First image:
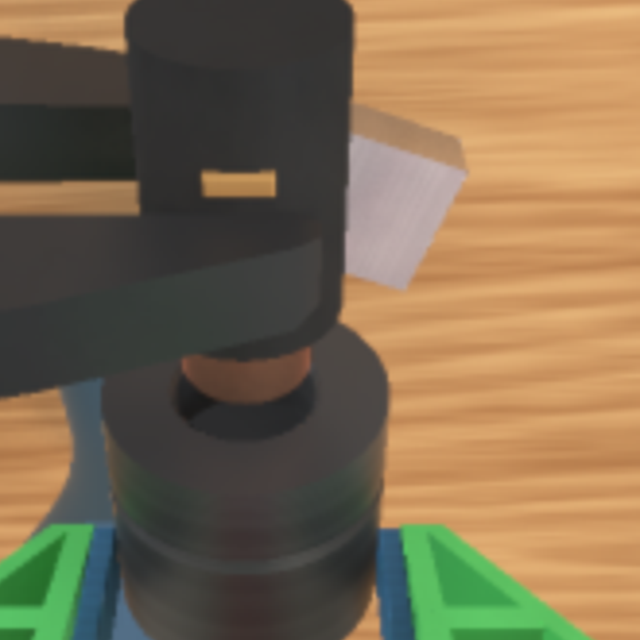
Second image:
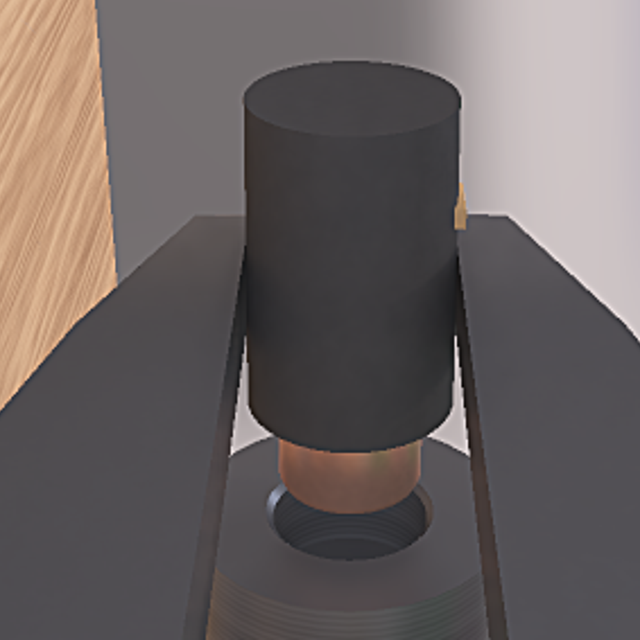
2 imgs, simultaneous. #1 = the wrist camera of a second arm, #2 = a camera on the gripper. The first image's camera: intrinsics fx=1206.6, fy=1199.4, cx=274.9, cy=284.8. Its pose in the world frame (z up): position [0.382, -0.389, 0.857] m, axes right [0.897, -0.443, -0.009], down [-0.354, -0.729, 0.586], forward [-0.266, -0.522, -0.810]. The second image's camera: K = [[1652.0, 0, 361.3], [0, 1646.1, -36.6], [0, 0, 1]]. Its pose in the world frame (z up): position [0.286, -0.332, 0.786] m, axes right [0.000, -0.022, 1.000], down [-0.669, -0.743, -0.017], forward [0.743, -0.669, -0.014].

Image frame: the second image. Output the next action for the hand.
It's lined up and straight, so push it straight in.
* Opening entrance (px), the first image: (245, 387)
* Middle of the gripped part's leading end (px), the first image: (246, 361)
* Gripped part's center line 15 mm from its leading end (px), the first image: (243, 206)
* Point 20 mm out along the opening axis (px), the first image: (241, 181)
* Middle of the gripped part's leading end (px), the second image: (350, 474)
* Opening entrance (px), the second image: (349, 508)
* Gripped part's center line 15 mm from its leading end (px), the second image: (351, 291)
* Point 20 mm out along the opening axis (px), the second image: (351, 264)
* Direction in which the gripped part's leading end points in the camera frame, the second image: [-0.01, 0.96, 0.27]
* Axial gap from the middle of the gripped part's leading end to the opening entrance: 3 mm
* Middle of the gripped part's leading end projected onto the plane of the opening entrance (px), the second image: (349, 508)
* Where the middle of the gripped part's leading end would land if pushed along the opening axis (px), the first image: (246, 387)

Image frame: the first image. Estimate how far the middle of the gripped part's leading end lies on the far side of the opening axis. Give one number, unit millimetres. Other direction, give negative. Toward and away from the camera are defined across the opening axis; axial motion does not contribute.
0
